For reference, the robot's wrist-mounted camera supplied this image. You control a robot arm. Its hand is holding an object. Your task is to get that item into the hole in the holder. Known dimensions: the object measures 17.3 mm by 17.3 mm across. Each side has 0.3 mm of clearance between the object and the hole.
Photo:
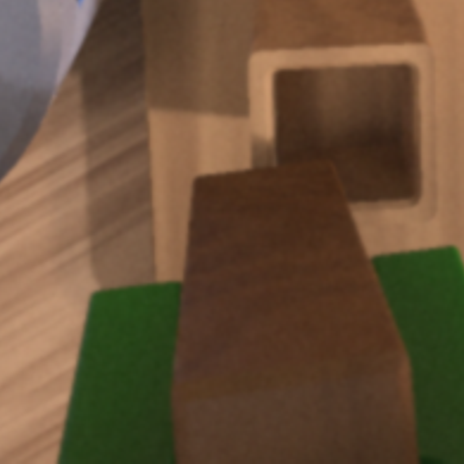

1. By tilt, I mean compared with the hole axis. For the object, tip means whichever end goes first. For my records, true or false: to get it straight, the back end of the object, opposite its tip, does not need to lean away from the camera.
False
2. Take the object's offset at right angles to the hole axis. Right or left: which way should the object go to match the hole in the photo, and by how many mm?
Right, 9.9 mm
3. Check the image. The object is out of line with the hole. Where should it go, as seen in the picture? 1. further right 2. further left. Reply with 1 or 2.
1
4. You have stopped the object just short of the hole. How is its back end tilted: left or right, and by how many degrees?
Right, 3°
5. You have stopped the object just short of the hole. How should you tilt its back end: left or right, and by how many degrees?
Left, 3°
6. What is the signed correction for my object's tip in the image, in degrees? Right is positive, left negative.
3°
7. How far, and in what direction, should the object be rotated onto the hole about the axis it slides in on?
3 degrees clockwise
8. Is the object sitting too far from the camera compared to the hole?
Yes
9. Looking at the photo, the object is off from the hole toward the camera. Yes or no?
No
